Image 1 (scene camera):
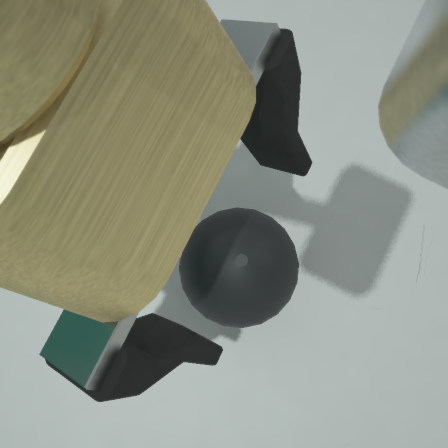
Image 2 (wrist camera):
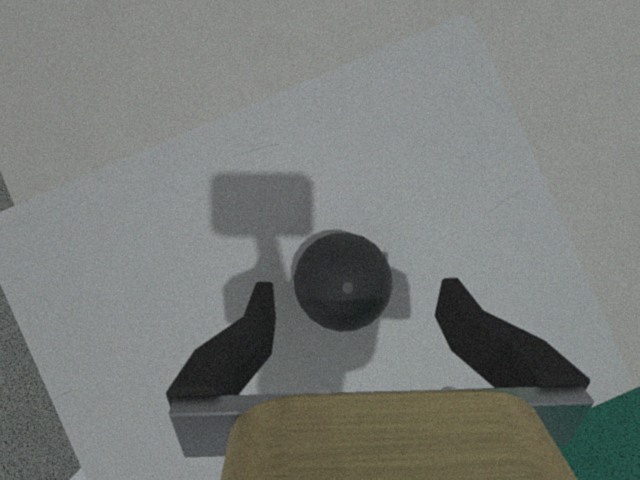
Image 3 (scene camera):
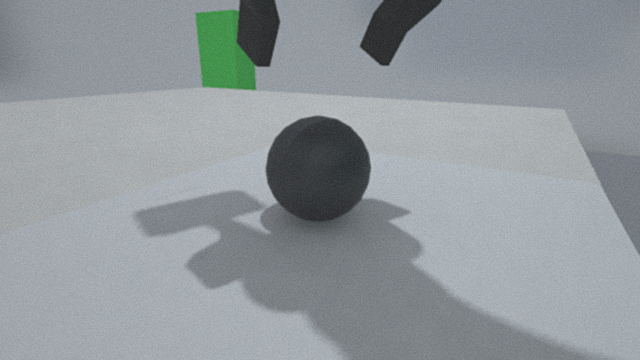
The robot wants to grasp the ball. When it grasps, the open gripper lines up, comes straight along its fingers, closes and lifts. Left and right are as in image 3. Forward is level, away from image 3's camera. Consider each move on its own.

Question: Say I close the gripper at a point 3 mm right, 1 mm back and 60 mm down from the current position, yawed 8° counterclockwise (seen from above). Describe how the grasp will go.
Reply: It's held firmly, and lifts cleanly.

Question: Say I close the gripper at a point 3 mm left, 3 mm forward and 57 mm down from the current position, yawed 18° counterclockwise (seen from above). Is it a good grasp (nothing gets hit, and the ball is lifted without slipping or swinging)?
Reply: Yes

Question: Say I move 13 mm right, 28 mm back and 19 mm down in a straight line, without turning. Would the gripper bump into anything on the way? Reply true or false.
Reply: false

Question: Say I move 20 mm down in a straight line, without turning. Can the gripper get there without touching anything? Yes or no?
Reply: Yes
